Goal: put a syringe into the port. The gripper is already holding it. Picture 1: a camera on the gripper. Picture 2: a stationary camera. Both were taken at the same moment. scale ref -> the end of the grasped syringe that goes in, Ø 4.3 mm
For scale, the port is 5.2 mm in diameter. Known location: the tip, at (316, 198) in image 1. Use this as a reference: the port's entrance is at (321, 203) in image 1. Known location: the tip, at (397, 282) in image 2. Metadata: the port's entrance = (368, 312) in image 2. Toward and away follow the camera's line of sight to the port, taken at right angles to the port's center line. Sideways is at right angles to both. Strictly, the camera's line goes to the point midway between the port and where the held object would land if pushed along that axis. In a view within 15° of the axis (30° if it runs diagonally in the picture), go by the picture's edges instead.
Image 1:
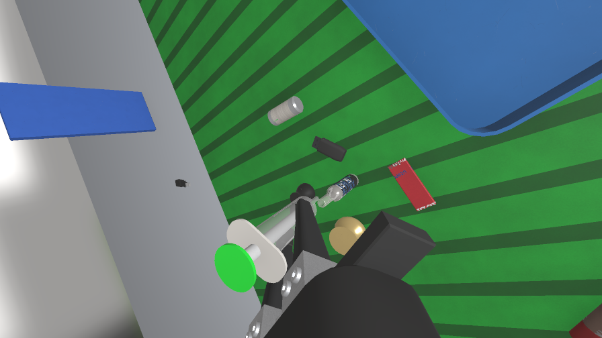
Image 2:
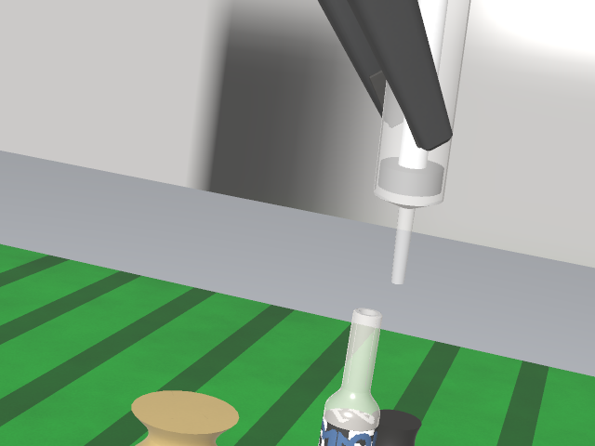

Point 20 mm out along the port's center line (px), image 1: (310, 211)
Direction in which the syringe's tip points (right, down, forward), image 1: [0.44, -0.17, 0.88]
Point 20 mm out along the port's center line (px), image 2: (379, 242)
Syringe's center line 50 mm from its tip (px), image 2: (420, 98)
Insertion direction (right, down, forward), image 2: [-0.14, 0.97, 0.21]
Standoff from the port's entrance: 11.5 mm
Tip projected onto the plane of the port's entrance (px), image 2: (390, 322)
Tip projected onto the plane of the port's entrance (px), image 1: (322, 194)
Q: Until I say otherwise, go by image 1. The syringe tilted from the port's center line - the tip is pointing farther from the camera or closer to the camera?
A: Farther
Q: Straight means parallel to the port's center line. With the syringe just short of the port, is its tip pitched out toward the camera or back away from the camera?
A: Back away from the camera
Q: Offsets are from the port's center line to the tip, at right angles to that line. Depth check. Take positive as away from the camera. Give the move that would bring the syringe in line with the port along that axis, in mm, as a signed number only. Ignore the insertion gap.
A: +7.2
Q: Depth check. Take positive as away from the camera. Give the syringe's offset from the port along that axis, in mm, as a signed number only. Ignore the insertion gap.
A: -7.2
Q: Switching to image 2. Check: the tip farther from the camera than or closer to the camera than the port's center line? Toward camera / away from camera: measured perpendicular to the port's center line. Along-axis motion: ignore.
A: Closer
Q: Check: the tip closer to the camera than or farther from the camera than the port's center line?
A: Closer
